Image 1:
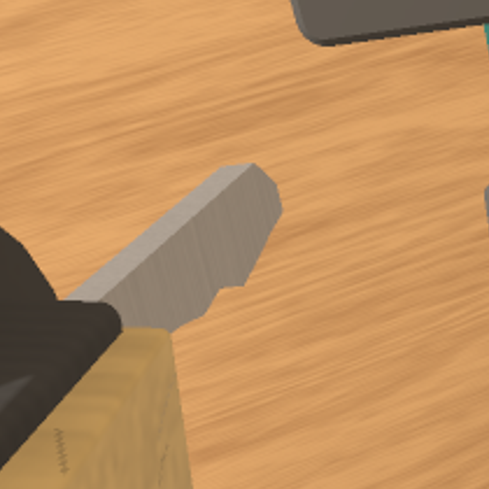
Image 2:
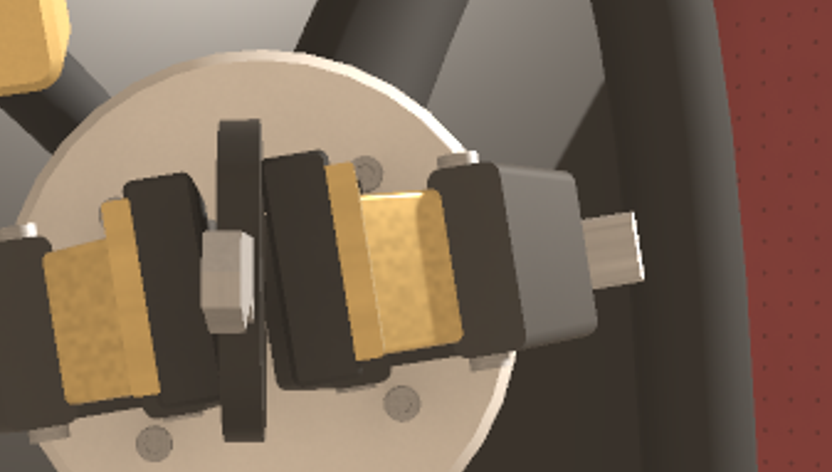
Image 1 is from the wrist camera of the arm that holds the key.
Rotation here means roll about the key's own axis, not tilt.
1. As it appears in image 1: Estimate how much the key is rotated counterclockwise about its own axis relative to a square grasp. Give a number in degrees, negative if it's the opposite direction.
9
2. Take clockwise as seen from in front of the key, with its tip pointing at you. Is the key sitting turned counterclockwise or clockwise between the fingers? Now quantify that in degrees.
Clockwise, 9 degrees
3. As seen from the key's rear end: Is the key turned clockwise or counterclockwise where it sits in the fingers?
Counterclockwise
